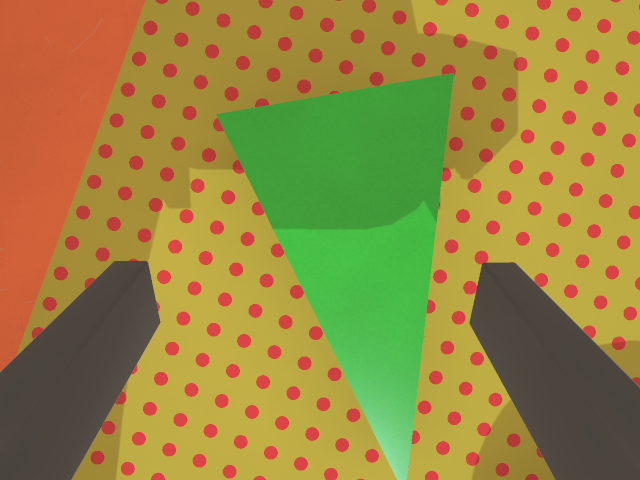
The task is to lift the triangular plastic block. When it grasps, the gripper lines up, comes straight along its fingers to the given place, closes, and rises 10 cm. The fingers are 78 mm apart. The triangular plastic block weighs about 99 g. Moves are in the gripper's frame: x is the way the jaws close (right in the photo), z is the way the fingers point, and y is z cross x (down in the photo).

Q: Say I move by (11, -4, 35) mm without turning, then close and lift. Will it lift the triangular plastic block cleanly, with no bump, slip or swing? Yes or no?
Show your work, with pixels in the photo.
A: Open fingertips: (228, 220) and (474, 221)
Their height above the table: 15 mm
Way in: clear.
The fingers overlap it by 17 mm from their tips.
Width at the pads: 52 mm
Once gripped, the pads press on it about 15° from head-on.
Weight: about 99 g
Center of mass: (354, 229)
The pads can hold that.
Answer: Yes

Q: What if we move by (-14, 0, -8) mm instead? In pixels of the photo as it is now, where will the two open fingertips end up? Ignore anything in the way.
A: (80, 312) and (426, 313)

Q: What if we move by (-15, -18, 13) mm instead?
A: (99, 202) and (409, 204)
